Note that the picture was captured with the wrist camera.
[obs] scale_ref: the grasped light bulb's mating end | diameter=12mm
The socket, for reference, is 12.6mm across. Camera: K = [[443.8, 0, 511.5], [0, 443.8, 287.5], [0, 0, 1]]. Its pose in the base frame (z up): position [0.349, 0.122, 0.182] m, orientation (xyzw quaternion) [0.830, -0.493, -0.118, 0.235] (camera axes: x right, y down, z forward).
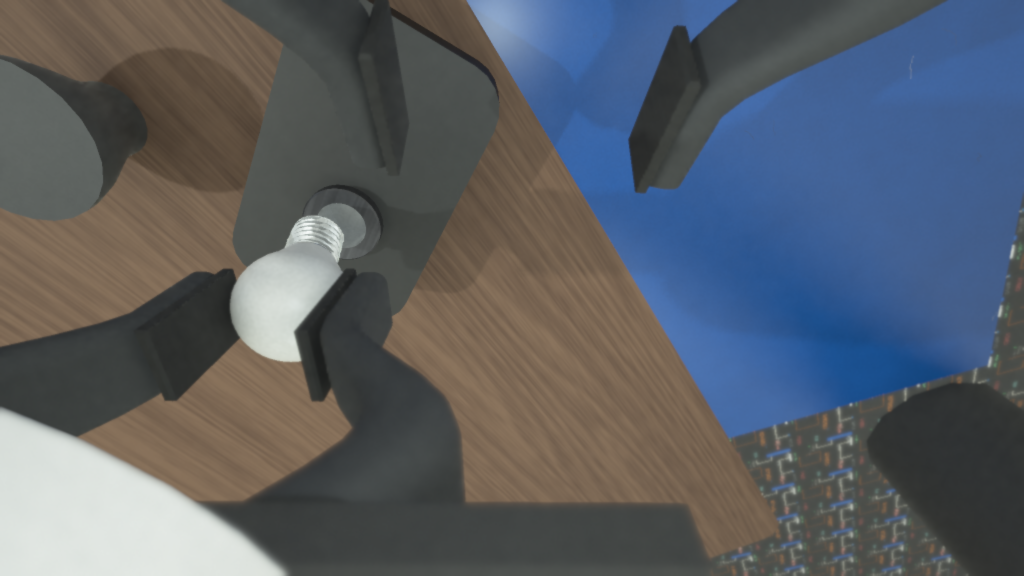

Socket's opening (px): (341, 226)
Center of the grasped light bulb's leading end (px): (318, 234)
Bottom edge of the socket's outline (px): (345, 248)
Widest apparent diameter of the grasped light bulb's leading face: 51 px
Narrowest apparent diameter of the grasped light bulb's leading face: 37 px
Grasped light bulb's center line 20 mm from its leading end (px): (301, 286)
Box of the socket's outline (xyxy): [316, 203, 365, 247]
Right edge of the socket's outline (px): (365, 225)
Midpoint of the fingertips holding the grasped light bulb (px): (297, 298)
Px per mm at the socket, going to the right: 3.9
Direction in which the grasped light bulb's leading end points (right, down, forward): [-0.14, -0.65, 0.74]

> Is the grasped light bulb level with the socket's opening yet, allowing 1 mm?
No
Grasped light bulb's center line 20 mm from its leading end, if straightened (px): (286, 272)

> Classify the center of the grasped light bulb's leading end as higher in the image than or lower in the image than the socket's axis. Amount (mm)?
0.6 mm higher

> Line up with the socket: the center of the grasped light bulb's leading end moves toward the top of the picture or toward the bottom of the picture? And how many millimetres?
0.6 mm down

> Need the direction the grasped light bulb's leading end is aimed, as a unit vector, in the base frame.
[0.11, 0.18, -0.98]

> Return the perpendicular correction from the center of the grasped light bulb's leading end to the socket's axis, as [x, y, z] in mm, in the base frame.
[1.2, -3.4, 0.0]

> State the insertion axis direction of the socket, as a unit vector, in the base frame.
[0.00, 0.00, -1.00]

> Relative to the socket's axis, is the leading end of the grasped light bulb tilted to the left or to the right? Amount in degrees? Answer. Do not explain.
6.1° left

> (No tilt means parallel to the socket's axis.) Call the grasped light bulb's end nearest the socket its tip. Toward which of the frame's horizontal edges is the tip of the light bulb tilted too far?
Toward the top edge

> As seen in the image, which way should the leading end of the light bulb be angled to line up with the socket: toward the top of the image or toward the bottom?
bottom

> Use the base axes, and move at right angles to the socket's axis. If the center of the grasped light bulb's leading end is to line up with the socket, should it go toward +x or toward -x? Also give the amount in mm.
1.2 mm +x
